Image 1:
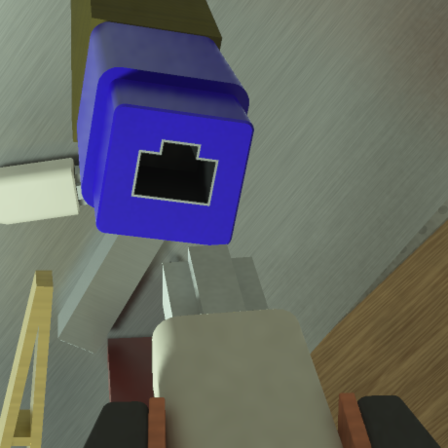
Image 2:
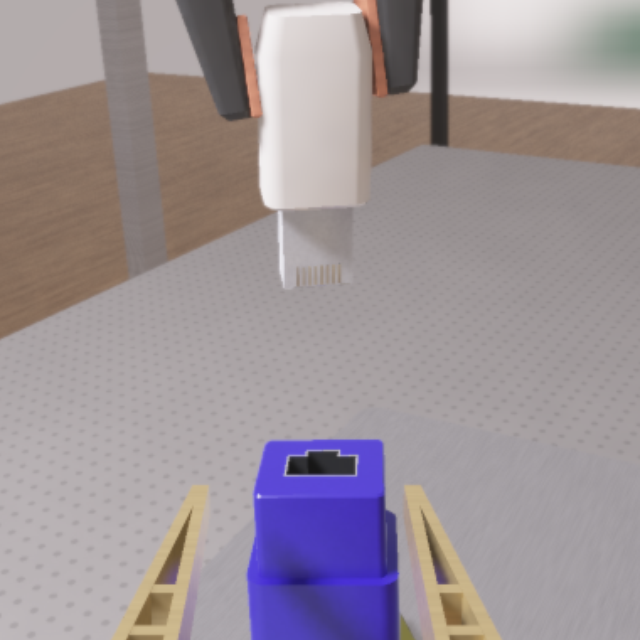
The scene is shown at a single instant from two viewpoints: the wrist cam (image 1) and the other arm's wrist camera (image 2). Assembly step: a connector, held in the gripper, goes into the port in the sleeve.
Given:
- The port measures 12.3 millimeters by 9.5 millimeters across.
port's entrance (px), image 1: (174, 178)
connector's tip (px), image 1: (206, 279)
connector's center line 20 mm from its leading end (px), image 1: (231, 381)
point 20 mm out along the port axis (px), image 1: (189, 225)
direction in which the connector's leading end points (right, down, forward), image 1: [-0.13, -0.48, 0.87]
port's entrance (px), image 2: (321, 465)
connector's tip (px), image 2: (316, 278)
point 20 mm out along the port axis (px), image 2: (317, 361)
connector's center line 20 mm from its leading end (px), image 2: (314, 167)
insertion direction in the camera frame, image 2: [0.04, 0.97, 0.26]
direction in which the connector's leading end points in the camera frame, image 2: [0.02, 0.91, 0.41]
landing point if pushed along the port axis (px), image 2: (324, 468)
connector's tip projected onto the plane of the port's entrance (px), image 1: (176, 184)

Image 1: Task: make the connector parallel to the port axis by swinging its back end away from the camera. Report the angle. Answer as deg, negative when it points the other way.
-9.3

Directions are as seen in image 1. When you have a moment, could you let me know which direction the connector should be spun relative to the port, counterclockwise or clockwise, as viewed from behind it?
Clockwise

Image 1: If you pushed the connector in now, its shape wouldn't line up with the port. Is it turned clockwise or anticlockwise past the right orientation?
It's turned anticlockwise past it.

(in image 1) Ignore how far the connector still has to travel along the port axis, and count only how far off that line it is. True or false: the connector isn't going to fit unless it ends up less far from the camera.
True

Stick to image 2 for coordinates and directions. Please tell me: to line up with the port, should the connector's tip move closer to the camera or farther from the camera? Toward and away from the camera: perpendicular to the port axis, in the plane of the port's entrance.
farther

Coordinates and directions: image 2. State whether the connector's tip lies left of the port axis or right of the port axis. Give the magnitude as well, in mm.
0.4 mm right

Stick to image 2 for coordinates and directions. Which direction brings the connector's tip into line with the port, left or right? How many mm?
0.4 mm left
